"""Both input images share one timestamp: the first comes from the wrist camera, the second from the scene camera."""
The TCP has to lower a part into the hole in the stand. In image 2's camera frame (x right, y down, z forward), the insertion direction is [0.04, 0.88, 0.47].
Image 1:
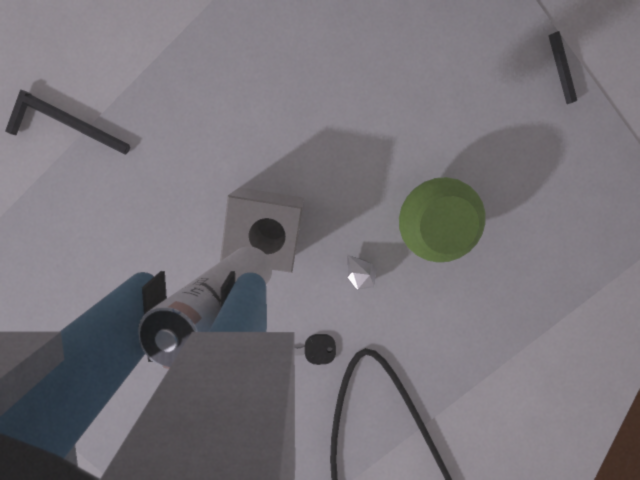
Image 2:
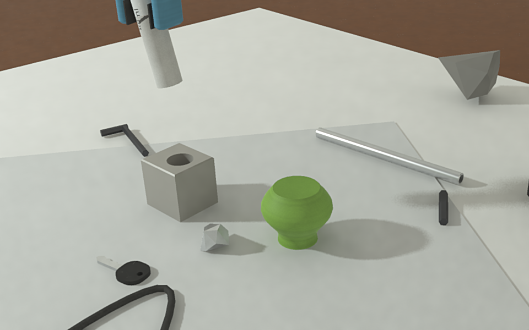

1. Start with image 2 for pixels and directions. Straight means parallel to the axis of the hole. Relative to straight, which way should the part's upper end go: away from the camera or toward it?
Its upper end should go toward the camera.
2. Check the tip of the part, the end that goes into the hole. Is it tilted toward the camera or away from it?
Toward the camera
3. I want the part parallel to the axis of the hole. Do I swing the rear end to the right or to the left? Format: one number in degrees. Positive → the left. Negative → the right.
-9
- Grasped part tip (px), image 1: (250, 268)
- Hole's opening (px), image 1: (267, 236)
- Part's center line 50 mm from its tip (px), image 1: (193, 317)
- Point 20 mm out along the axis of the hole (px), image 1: (262, 245)
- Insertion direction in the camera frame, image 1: [-0.01, -0.22, 0.98]
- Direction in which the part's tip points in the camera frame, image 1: [0.20, -0.23, 0.95]
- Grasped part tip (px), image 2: (169, 84)
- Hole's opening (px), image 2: (180, 159)
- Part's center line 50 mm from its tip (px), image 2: (148, 11)
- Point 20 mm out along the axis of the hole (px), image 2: (177, 134)
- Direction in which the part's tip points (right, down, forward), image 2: [0.22, 0.91, 0.36]
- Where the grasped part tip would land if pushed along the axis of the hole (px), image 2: (178, 159)
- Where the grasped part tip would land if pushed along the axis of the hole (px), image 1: (265, 237)
